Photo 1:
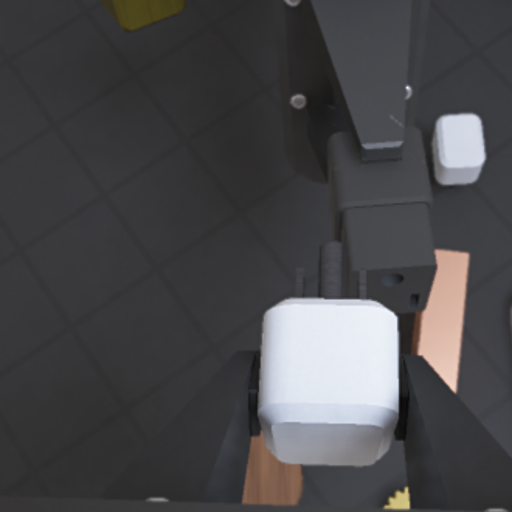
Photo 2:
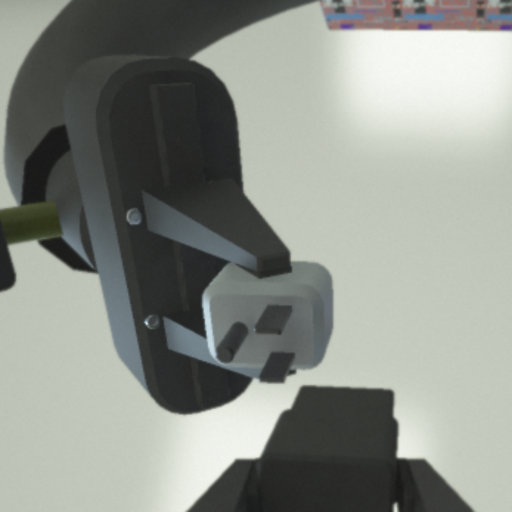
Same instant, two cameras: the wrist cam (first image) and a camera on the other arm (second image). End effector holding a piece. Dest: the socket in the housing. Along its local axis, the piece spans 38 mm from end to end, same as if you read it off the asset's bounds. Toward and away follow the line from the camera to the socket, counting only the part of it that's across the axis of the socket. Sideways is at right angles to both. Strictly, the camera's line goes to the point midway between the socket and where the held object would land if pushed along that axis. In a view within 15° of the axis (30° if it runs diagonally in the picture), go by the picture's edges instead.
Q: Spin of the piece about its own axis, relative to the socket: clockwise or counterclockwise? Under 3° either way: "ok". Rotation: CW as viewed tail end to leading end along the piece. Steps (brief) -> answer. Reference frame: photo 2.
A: Across its leading end, its midline runs from [214, 354] to [281, 357]
Matched to the socket, that would run from [214, 354] to [281, 357]
So it's rolled about 0°
=> ok
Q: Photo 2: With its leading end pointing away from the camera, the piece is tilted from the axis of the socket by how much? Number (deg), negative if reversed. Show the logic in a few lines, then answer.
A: Leading end at [247, 356]
30 mm back along its center line: [273, 310]
If it were straight, that would be at [273, 322]
The difference has a component of 10.9 px toward the camera
At about 3.48 px/mm, that's 10.9 / 3.48 = 3.1 mm
Its tail end leans asin(3.1 / 30) = 6° that way, so its leading end points away from the camera
=> +6
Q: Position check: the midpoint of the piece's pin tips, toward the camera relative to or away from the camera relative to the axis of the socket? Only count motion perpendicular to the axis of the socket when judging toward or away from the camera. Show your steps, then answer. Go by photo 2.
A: Photo 2: leading end at [247, 356], socket at [346, 426]
Photo 1: leading end at [331, 261], socket at [389, 292]
Let g be the gap along the axis, d the offset away from photo 2's camera, and s the offset to the right in photo 2
s ≈ -27.9 mm
In photo 2 it looks 10.6 mm out along the axis: 0.42 g - 0.89 d - 0.19 s = 10.6
In photo 1 it looks -7.9 mm out along the axis: 0.88 g - 0.13 d + 0.46 s = -7.9
Solving: g = 5.1 mm, d = -3.6 mm
=> Toward
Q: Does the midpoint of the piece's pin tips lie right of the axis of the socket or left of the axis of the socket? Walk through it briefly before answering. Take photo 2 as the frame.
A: Leading end at [247, 356], socket at [346, 426]
Gap along the axis ≈ 5.3 mm
Pushed straight in, it lands at [242, 363]
Its miss has a component of 120.3 px left
Scale that way ≈ 4.31 px/mm
Offset = 120.3 / 4.31 = 27.9 mm
=> Left
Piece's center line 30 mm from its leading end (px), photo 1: [328, 402]
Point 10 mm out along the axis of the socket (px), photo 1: [395, 330]
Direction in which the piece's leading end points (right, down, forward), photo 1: [0.04, -0.92, 0.38]
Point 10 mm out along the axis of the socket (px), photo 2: [350, 409]
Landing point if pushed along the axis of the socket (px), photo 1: [329, 239]
